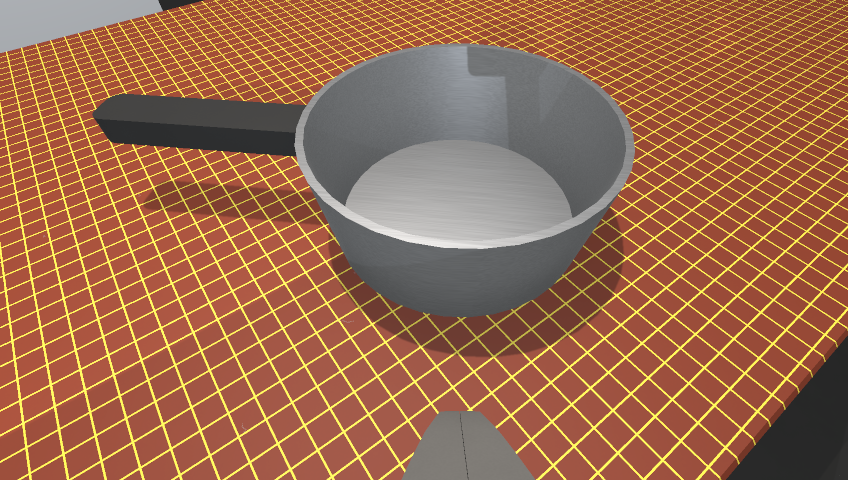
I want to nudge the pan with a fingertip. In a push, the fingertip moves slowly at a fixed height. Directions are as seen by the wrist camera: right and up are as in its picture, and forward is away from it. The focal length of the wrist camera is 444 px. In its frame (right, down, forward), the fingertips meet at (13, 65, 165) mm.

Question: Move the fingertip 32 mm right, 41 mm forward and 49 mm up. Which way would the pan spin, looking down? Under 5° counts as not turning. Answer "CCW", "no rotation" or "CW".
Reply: CCW
